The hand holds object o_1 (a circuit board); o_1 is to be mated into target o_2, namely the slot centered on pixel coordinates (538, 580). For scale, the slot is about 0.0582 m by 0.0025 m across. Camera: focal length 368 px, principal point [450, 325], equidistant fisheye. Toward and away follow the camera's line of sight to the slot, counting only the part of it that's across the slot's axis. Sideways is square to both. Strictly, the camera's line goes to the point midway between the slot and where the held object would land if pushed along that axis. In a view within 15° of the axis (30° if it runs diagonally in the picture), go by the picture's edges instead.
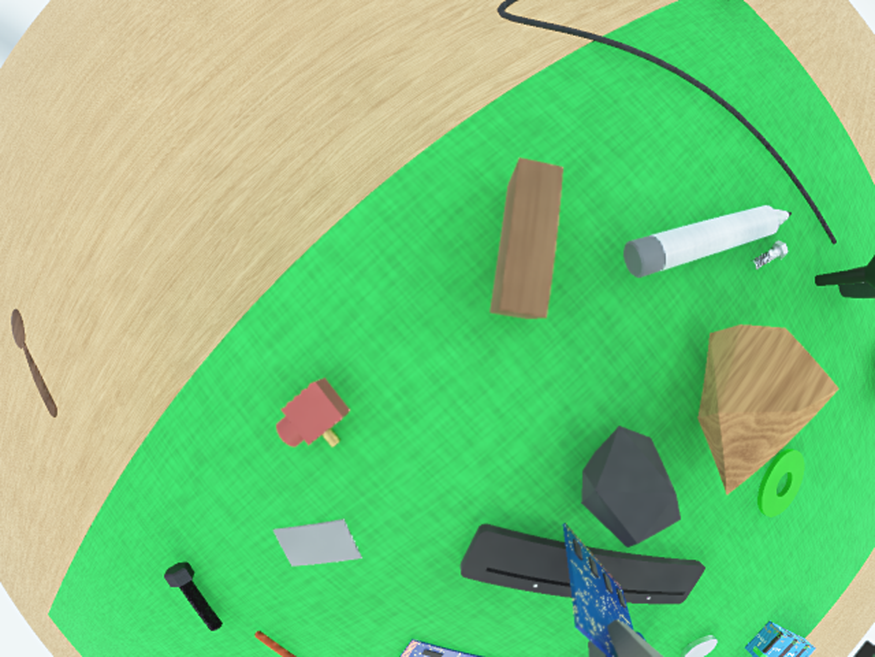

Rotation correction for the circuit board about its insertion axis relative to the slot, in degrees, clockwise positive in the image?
-30

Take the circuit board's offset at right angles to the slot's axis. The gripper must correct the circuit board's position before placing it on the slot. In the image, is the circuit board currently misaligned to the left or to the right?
To the right

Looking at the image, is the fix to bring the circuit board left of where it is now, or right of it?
The fix is to bring it left.

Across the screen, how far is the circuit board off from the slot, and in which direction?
29.8 mm to the right

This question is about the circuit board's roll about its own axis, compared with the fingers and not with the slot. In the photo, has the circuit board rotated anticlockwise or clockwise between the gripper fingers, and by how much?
It has rotated 10° clockwise between the fingers.

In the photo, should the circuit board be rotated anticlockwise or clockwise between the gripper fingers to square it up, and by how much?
It should be rotated 10° anticlockwise between the fingers.

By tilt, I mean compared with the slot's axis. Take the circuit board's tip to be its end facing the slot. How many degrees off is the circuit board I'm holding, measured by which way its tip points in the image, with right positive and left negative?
11°

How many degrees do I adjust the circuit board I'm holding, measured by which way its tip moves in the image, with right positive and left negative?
-11°
